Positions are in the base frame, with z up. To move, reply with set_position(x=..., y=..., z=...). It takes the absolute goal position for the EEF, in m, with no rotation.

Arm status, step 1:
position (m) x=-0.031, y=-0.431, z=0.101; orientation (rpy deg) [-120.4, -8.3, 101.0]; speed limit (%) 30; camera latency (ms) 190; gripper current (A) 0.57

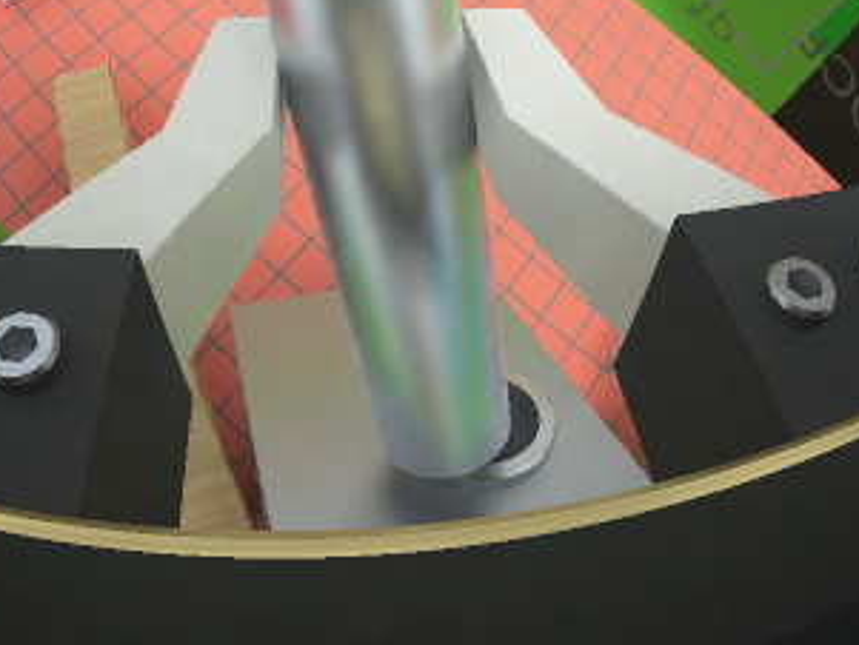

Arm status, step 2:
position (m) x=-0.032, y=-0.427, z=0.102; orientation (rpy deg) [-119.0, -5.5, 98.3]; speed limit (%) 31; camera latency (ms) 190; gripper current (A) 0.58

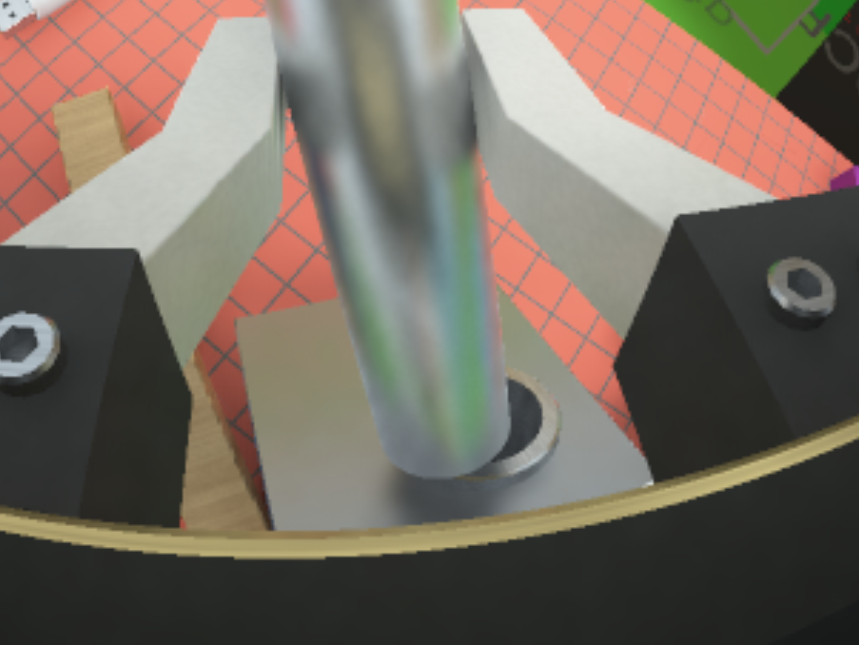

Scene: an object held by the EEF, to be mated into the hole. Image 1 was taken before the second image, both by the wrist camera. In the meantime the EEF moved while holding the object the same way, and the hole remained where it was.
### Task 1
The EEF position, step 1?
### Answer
x=-0.031, y=-0.431, z=0.101
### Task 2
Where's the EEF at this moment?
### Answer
x=-0.032, y=-0.427, z=0.102
